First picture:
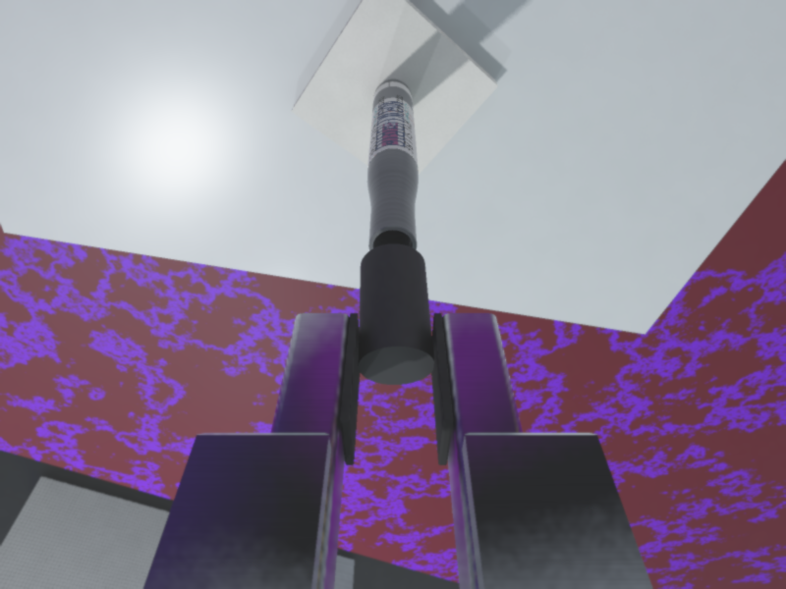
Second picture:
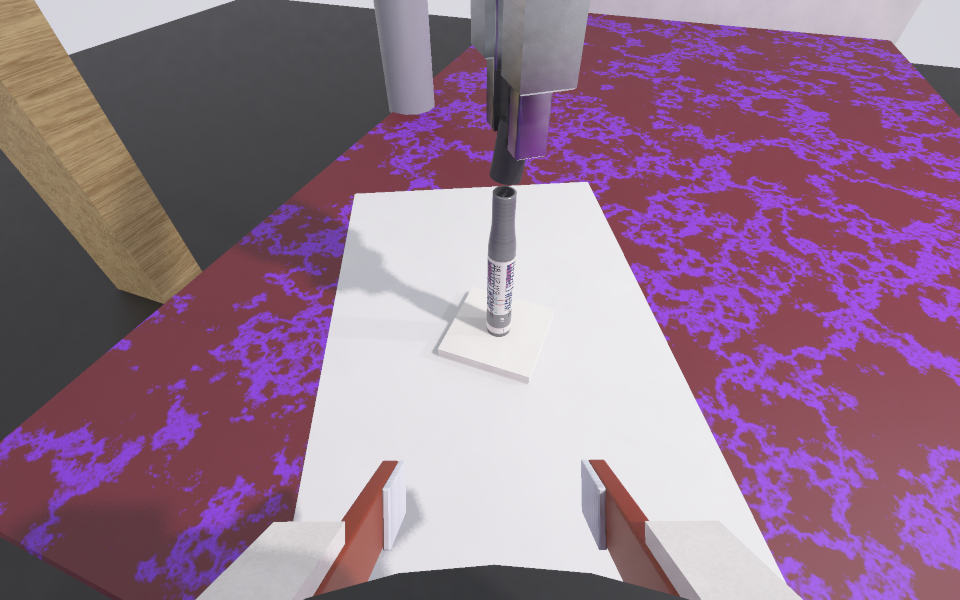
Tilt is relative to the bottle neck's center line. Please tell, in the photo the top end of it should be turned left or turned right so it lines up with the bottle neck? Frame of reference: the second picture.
left

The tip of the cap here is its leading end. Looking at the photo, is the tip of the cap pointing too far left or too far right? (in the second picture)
It's pointing too far left.

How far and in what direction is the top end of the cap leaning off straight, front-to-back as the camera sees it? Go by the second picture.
5° away from the camera

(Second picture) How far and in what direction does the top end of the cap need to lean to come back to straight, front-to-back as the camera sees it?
5° toward the camera

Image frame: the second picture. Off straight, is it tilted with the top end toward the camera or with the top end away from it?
Top away
